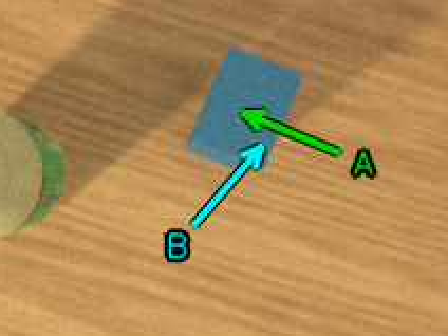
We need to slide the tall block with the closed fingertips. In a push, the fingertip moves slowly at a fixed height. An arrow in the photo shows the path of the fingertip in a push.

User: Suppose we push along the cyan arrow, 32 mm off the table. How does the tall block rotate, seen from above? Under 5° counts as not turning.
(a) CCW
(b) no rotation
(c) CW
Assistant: a
